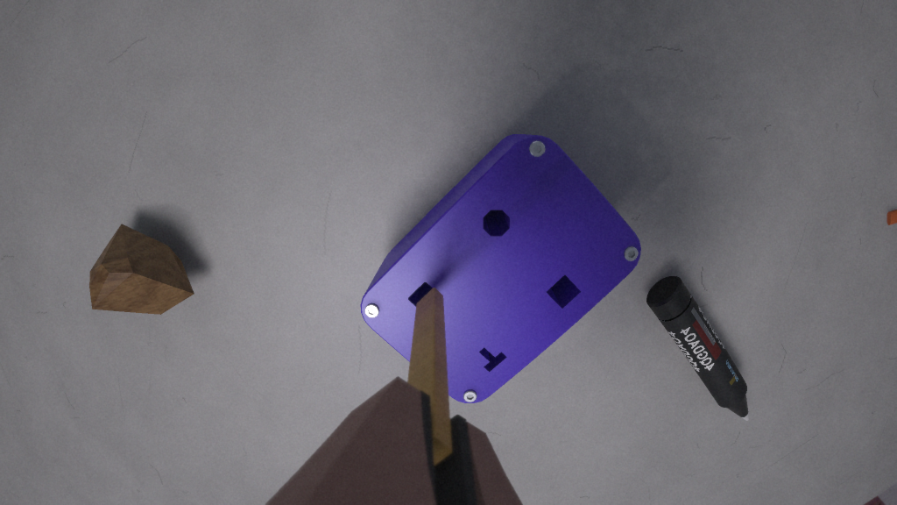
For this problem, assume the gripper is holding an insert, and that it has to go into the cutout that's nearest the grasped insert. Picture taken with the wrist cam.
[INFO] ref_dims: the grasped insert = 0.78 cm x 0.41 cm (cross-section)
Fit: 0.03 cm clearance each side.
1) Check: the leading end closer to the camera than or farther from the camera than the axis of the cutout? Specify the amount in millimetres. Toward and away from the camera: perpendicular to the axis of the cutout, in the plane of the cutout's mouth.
Closer, 2 mm
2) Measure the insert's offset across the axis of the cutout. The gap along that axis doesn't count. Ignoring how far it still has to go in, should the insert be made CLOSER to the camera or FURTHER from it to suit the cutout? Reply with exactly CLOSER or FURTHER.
FURTHER
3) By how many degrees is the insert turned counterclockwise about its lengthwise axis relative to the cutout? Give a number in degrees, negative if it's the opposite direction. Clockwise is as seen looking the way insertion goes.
-1
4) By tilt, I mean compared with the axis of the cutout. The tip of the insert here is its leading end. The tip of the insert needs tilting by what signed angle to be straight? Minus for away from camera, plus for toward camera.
+3°
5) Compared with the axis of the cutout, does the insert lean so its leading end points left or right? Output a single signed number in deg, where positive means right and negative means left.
-2
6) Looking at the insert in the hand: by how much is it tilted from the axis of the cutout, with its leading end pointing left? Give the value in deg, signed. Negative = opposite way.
2
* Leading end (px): (429, 300)
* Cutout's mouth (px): (421, 295)
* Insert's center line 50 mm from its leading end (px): (427, 381)
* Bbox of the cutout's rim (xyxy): [407, 281, 435, 308]
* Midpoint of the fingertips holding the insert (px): (420, 420)
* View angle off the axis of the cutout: 21 deg
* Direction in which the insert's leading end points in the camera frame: [-0.03, -0.22, 0.98]
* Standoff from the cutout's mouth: 7 mm
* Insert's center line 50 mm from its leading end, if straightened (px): (414, 390)
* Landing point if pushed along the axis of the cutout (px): (431, 291)
